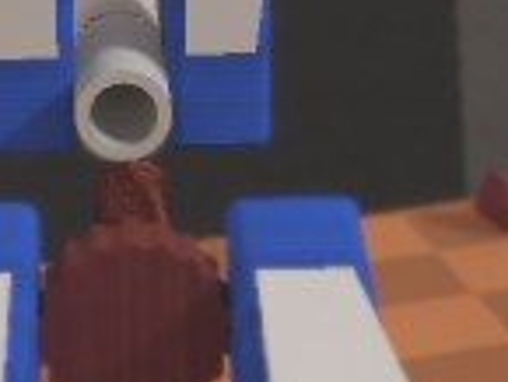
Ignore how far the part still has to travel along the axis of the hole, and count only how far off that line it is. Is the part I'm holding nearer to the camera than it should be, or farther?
It's nearer than it should be.
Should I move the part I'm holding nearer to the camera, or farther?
I should move it farther.
